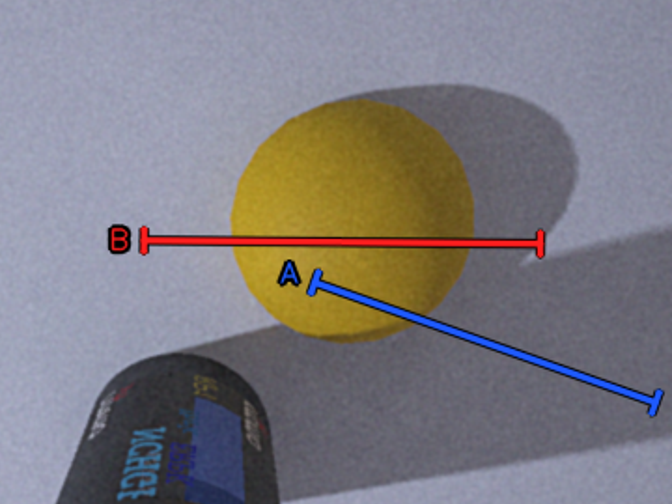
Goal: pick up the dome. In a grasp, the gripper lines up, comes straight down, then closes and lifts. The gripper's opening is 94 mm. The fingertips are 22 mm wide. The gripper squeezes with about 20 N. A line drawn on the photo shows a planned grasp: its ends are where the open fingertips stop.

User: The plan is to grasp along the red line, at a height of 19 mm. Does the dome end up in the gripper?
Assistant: No
